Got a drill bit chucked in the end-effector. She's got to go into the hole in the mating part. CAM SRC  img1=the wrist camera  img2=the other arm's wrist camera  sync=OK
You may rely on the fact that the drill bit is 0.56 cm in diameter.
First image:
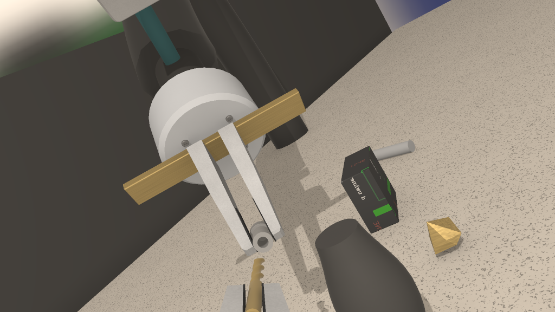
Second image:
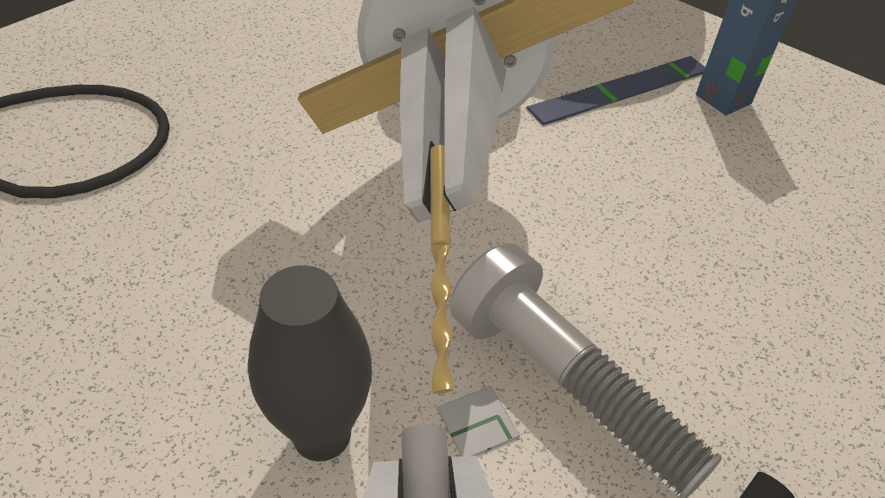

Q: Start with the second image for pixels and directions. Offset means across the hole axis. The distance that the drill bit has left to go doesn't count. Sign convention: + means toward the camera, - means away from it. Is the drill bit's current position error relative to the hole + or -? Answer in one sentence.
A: The error is -.

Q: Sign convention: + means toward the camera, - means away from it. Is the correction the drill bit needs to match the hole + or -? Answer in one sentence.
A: The correction is +.

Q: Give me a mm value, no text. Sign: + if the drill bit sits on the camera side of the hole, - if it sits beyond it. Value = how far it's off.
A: -5.1

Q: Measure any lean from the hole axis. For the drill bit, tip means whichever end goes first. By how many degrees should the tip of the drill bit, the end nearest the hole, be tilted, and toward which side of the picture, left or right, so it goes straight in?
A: 3° to the right

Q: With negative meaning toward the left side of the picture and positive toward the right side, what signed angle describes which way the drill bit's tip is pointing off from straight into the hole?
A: -3°

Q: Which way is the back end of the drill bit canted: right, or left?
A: It's canted right.

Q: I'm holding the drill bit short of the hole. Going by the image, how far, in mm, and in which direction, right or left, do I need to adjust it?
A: 5.2 mm, left
